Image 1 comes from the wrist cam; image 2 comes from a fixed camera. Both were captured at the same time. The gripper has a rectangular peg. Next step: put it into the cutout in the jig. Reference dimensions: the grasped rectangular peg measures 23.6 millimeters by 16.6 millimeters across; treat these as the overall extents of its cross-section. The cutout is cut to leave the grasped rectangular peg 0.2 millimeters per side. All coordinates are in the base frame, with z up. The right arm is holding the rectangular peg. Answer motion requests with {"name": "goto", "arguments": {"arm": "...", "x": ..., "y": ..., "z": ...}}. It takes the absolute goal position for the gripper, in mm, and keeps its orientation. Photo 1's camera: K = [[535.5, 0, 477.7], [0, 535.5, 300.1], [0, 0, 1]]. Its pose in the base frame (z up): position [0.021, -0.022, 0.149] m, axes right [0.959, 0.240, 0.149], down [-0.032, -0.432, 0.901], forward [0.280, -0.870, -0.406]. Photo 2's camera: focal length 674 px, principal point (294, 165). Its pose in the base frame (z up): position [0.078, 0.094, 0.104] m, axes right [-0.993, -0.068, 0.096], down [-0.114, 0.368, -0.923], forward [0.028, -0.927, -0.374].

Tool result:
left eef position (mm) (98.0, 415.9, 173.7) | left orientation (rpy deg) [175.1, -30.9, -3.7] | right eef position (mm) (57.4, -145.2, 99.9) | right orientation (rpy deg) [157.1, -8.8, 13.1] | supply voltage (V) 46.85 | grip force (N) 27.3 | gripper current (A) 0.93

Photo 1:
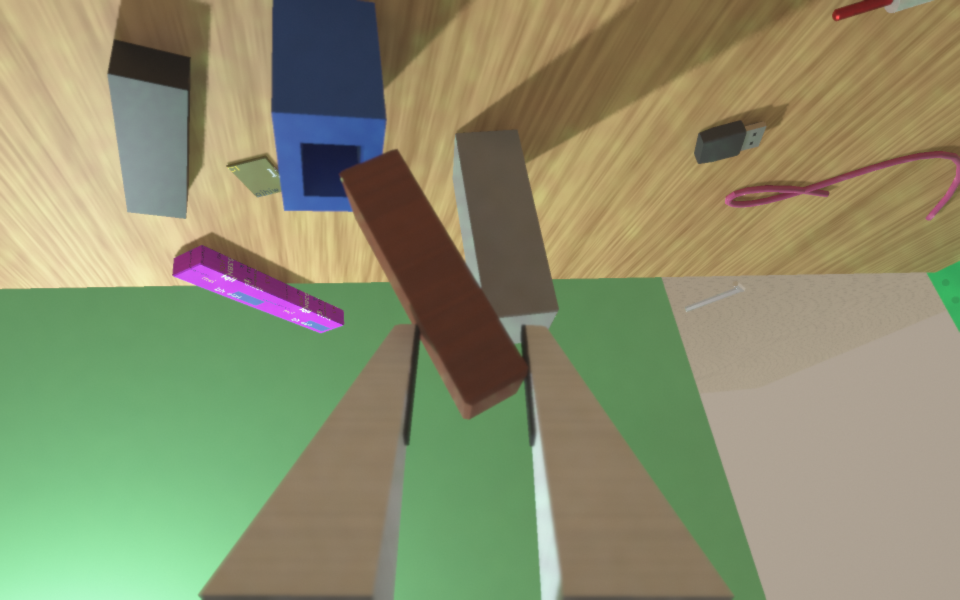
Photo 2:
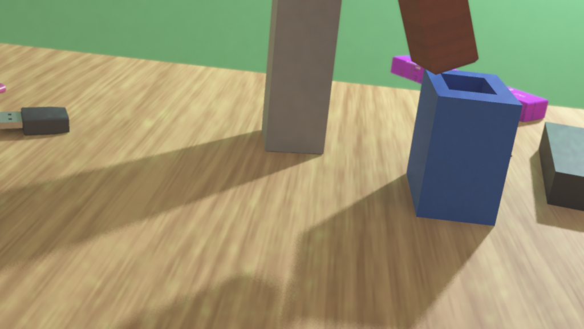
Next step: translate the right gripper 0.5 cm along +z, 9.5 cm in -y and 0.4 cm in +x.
{"name": "goto", "arguments": {"arm": "right", "x": 61.4, "y": -240.2, "z": 104.9}}
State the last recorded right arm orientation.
[157.1, -8.8, 13.1]
